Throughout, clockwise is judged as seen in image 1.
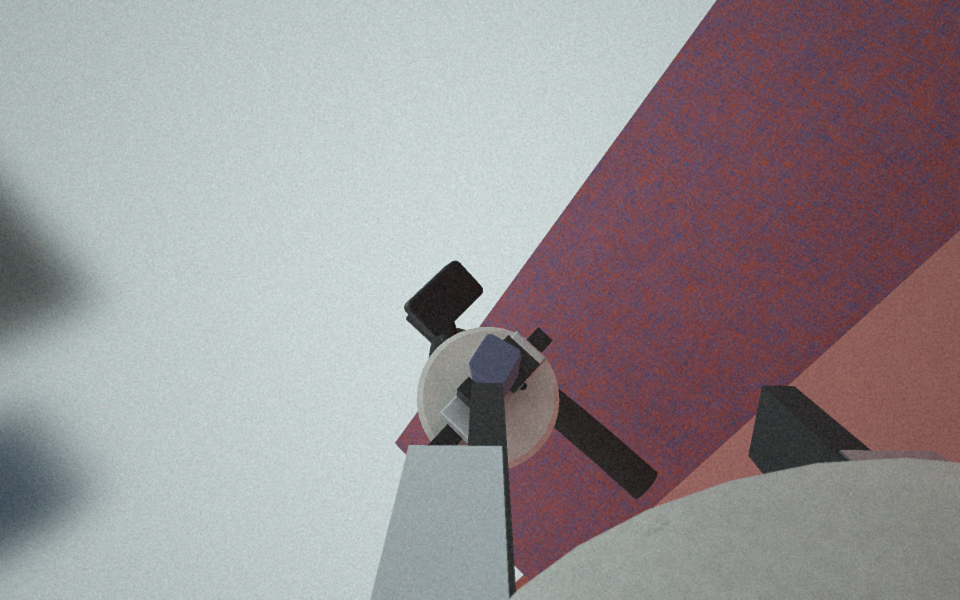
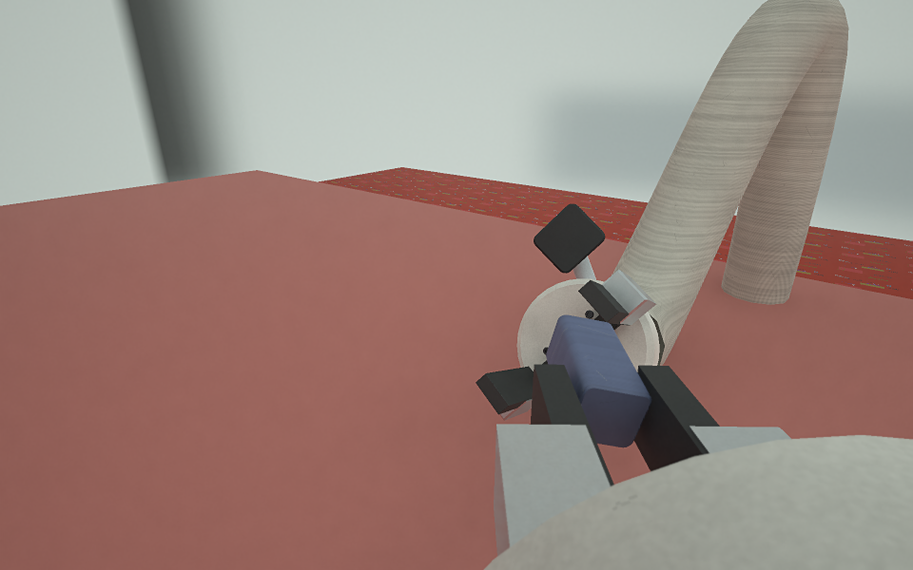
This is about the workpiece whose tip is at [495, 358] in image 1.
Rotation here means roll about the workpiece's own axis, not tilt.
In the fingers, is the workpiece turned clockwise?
No

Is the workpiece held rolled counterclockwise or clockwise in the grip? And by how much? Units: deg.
11° counterclockwise
